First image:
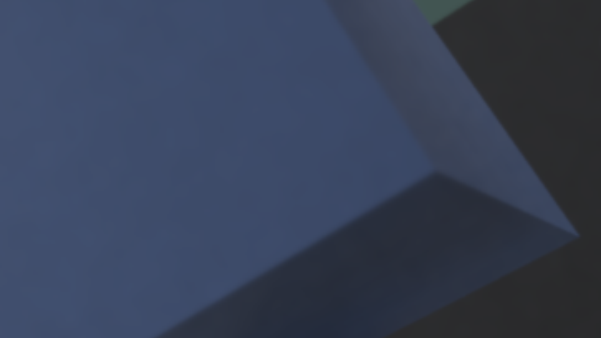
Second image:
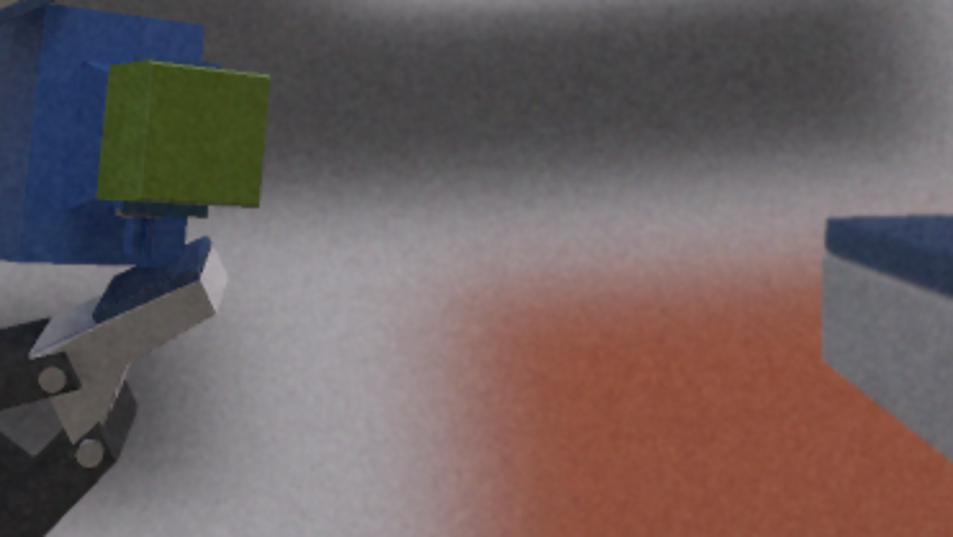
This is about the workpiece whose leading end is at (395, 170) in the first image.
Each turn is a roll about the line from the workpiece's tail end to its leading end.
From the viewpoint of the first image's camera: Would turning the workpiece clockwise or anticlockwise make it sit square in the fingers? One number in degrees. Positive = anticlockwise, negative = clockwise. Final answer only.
-31
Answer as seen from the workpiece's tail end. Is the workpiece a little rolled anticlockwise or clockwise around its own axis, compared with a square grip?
anticlockwise
